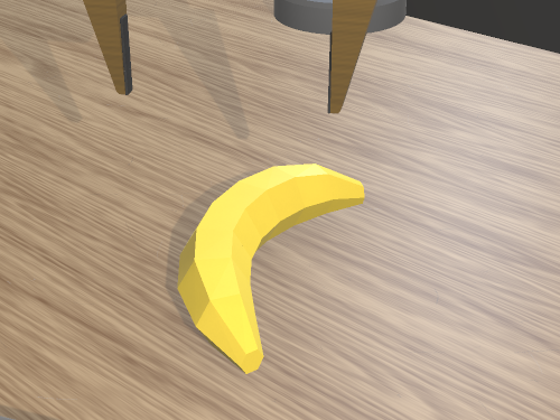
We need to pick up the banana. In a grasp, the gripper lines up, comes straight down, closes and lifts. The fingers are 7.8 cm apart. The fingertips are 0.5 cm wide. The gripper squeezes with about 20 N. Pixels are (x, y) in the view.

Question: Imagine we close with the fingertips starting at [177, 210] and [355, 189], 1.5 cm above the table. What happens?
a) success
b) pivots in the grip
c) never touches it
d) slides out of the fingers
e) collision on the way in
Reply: d
